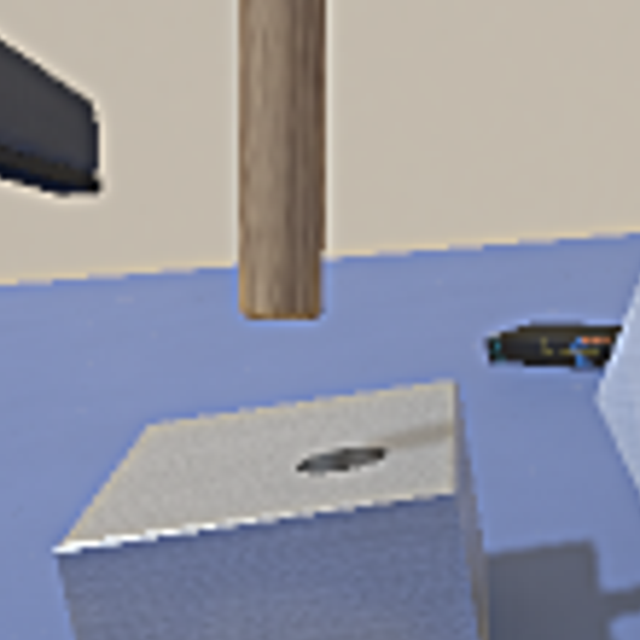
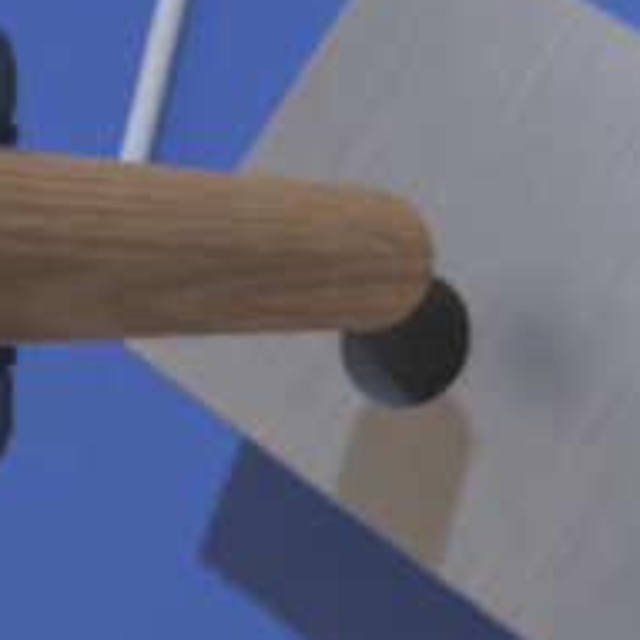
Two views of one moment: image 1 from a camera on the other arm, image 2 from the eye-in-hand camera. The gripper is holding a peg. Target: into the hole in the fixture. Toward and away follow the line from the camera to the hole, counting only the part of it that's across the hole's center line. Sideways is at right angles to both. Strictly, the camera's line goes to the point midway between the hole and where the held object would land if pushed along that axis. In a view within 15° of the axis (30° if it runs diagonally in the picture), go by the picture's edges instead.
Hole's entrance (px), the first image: [342, 459]
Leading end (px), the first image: [281, 317]
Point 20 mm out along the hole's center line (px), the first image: [322, 344]
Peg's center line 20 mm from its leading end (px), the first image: [281, 197]
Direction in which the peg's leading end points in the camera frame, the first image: [-0.03, 0.99, 0.16]
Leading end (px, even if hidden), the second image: [372, 258]
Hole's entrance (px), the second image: [405, 338]
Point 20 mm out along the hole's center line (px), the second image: [334, 305]
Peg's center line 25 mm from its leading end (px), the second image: [261, 254]
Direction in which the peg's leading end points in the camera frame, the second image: [0.33, 0.03, 0.94]
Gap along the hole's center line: 25.0 mm
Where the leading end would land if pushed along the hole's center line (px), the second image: [458, 304]
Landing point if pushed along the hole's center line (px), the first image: [307, 460]

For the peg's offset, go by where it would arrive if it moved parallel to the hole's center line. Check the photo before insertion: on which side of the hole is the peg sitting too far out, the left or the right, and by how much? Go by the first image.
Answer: The left, 6.0 mm

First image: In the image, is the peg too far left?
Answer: Yes

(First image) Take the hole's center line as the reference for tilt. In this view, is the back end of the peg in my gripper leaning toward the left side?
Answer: No

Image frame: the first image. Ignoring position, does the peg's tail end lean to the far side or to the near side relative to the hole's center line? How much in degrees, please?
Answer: Far side, 4°

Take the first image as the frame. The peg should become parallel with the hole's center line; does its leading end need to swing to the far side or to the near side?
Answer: Far side

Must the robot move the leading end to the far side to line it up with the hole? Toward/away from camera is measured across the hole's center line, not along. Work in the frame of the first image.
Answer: No

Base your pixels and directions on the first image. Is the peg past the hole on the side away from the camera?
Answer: Yes

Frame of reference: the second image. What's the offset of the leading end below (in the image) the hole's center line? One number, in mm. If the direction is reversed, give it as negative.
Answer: -6.0

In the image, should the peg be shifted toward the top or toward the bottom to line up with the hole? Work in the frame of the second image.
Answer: Toward the bottom
